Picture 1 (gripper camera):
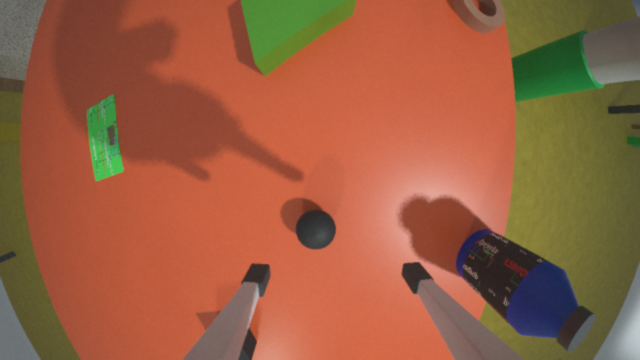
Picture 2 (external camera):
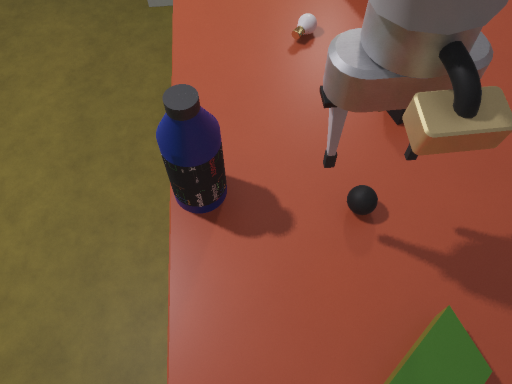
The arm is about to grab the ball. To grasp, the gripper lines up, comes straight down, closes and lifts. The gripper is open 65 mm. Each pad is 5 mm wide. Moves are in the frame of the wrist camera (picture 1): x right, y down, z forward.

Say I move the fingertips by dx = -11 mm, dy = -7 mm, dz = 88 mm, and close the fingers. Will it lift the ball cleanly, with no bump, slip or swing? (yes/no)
yes

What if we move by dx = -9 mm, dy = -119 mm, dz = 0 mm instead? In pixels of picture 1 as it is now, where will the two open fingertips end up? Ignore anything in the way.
[257, 38] and [380, 39]

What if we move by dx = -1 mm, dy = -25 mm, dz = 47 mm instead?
[281, 209] and [379, 209]

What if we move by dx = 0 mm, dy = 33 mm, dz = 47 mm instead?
[285, 290] and [377, 290]

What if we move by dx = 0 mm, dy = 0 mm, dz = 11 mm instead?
[274, 263] and [395, 262]
